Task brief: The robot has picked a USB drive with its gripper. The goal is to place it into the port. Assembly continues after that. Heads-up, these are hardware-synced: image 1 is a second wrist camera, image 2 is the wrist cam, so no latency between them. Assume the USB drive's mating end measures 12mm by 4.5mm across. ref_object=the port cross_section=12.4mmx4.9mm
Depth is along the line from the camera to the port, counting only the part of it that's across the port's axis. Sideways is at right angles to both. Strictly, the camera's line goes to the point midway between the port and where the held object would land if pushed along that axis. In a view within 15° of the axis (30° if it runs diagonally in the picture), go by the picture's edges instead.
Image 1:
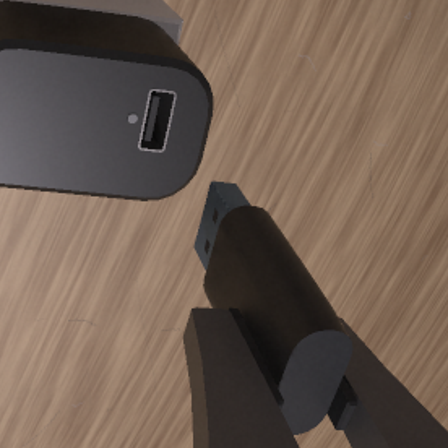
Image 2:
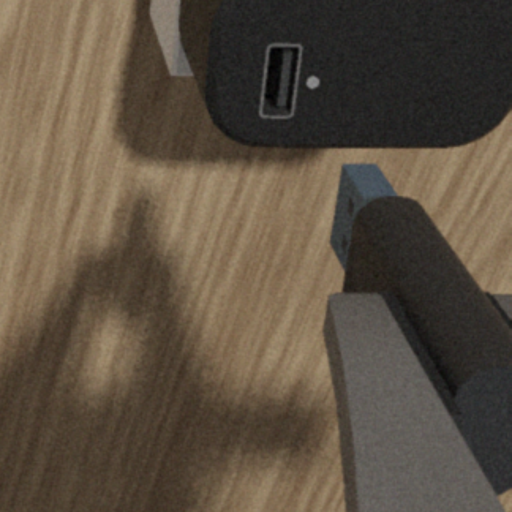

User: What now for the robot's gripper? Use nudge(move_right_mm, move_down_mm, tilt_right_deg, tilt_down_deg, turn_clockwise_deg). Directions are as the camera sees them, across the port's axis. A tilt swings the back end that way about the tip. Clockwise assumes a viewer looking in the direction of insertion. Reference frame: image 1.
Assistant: nudge(0.0, 0.0, 0, 0, 0)
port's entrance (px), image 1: (157, 121)
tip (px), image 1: (214, 215)
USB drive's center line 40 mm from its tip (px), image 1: (301, 369)
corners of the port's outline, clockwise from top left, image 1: (151, 90), (174, 93), (162, 150), (139, 147)
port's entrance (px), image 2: (280, 81)
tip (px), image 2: (352, 203)
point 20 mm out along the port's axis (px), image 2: (310, 133)
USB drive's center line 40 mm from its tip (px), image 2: (476, 412)
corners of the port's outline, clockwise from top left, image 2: (269, 46), (299, 46), (290, 115), (261, 115)
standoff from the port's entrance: 41 mm
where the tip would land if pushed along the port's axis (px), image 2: (280, 81)
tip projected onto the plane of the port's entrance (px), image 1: (157, 121)
